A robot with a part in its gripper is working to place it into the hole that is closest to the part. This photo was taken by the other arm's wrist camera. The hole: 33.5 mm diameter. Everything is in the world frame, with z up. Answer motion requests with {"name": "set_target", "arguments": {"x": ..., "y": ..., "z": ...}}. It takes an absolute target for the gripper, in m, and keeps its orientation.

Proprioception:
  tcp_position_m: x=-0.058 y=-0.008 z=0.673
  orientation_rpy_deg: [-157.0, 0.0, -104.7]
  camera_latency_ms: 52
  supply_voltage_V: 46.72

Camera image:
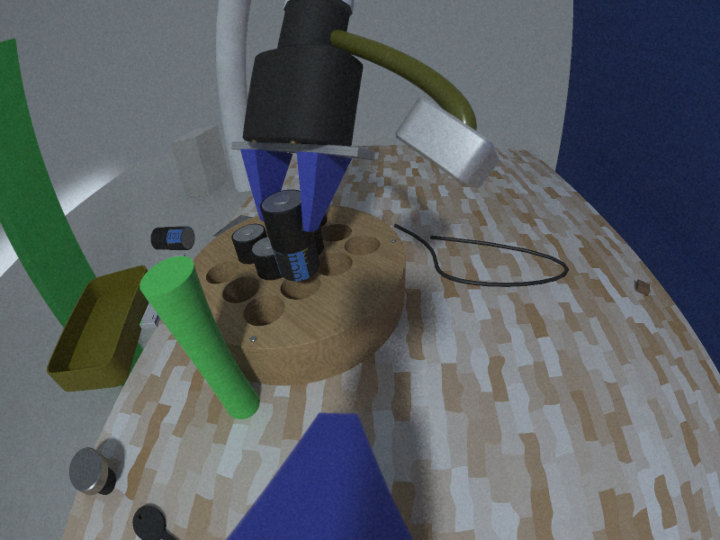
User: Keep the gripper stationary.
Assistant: {"name": "set_target", "arguments": {"x": -0.058, "y": -0.008, "z": 0.673}}
